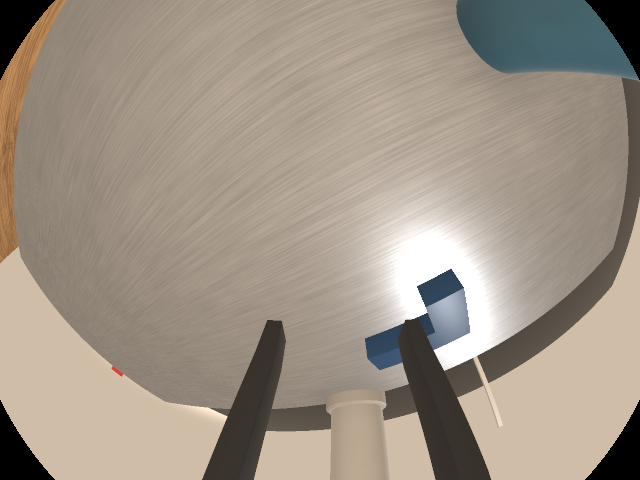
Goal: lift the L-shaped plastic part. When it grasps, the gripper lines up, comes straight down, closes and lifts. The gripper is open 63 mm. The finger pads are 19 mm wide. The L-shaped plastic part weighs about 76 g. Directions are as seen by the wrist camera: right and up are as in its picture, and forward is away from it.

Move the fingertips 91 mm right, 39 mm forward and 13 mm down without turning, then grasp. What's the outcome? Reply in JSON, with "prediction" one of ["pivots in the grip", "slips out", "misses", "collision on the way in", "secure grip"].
{"prediction": "secure grip"}

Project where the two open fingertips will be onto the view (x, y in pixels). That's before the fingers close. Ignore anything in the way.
(415, 321) and (479, 313)

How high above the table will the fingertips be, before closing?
17 mm

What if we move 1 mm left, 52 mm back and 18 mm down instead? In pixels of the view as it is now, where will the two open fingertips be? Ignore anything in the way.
(263, 425) and (434, 418)

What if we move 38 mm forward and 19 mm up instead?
(291, 283) and (384, 283)
